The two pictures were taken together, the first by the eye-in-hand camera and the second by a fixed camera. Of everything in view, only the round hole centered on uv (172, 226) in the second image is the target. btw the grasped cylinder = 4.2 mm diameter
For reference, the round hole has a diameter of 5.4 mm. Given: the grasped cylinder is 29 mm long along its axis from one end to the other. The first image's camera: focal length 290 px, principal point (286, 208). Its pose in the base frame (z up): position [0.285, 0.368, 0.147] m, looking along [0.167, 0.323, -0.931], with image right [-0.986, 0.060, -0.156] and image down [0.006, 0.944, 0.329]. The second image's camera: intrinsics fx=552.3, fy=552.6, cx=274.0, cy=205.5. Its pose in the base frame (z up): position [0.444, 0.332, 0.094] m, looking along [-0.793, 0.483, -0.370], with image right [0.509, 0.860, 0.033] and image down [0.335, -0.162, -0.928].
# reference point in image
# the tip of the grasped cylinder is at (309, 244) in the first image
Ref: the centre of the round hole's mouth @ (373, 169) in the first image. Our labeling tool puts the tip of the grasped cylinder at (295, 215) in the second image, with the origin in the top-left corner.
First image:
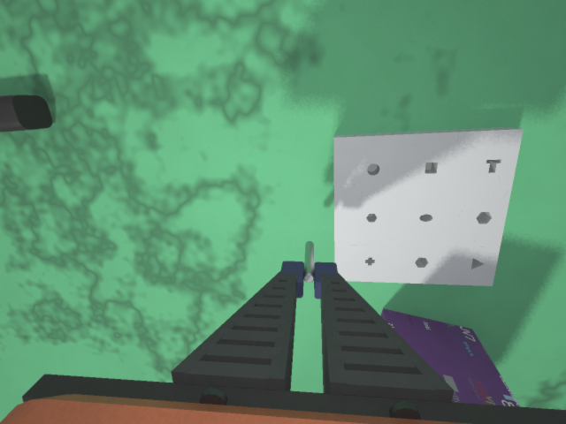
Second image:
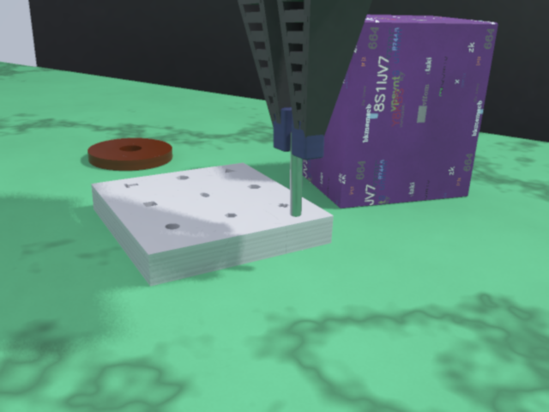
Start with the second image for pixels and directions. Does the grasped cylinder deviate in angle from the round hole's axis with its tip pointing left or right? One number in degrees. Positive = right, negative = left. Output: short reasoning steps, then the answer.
Tip at (295, 215)
10 mm back along its center line: (296, 187)
If it were straight, that would be at (297, 188)
The difference has a component of 0.8 px left
At about 2.93 px/mm, that's 0.8 / 2.93 = 0.3 mm
Its rear end leans asin(0.3 / 10) = 2° that way, so its tip points right
Answer: 2

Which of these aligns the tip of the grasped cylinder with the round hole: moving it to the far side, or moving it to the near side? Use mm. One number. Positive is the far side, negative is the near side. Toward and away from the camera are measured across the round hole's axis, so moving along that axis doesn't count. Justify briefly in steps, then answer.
The second image: tip at (295, 215), round hole at (172, 226)
The first image: tip at (309, 244), round hole at (373, 169)
Let g be the gap along the axis, d the offset away from the second image's camera, and s the offset to the right in the second image
s ≈ 43.5 mm
In the second image it looks 1.9 mm out along the axis: 0.91 g + 0.4 d - 0.05 s = 1.9
In the first image it looks 15.7 mm out along the axis: 0.24 g + 0.82 d + 0.52 s = 15.7
Solving: g = 9.4 mm, d = -11.2 mm
Answer: 11.2

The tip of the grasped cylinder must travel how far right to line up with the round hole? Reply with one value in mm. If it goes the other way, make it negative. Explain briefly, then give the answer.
Tip at (295, 215), round hole at (172, 226)
Gap along the axis ≈ 9.3 mm
Pushed straight in, it lands at (294, 239)
Its miss has a component of 121.9 px right
Scale that way ≈ 2.8 px/mm
Offset = 121.9 / 2.8 = 43.5 mm
Answer: -43.5

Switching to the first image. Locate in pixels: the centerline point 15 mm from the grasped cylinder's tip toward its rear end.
(309, 260)

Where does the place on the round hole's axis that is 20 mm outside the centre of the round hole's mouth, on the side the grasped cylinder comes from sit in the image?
(379, 179)

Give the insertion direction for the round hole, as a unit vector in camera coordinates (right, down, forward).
[0.16, -0.33, 0.93]

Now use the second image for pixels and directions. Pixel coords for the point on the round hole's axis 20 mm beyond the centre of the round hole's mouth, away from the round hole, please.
(170, 174)

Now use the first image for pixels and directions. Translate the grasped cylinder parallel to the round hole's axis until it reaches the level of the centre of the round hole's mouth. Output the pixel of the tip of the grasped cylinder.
(311, 236)

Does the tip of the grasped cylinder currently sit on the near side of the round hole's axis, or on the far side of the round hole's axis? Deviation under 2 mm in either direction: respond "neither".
far side

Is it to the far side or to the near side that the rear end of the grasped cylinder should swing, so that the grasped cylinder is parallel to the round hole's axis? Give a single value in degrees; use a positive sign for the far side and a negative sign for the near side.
-1
